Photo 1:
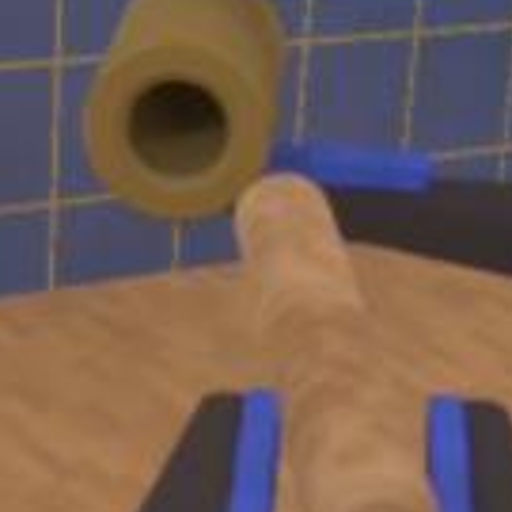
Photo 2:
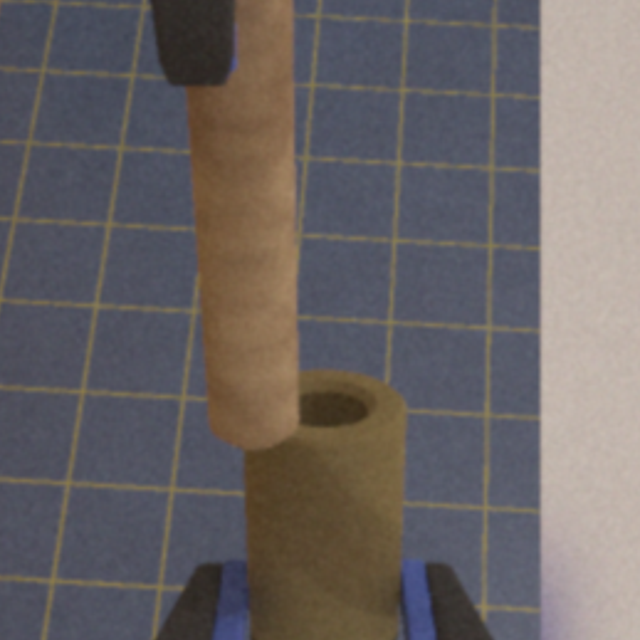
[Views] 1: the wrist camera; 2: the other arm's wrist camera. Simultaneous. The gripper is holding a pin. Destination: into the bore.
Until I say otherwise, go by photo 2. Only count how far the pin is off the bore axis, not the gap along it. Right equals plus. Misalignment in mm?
-6.1 mm

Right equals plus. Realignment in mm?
6.1 mm

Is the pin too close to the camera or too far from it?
Too close

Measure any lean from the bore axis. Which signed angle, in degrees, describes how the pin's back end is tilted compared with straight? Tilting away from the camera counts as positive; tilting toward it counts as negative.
-9°

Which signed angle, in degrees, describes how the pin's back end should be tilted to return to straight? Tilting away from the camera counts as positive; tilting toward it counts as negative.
+9°
